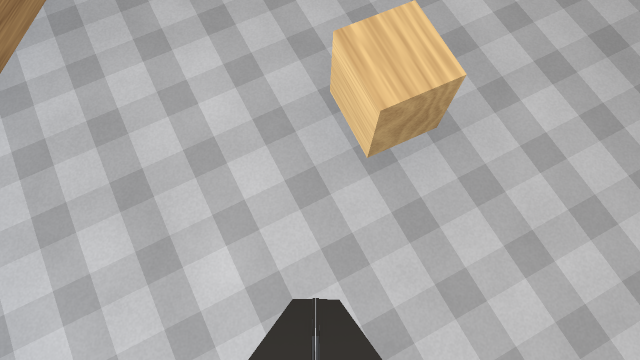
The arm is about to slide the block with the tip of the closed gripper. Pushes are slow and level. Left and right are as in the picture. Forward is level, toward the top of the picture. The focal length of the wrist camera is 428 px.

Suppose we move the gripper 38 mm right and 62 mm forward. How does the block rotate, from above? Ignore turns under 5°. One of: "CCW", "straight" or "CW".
CCW

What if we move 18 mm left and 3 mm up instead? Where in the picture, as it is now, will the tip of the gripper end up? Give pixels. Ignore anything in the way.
(242, 310)

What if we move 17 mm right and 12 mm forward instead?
(380, 263)
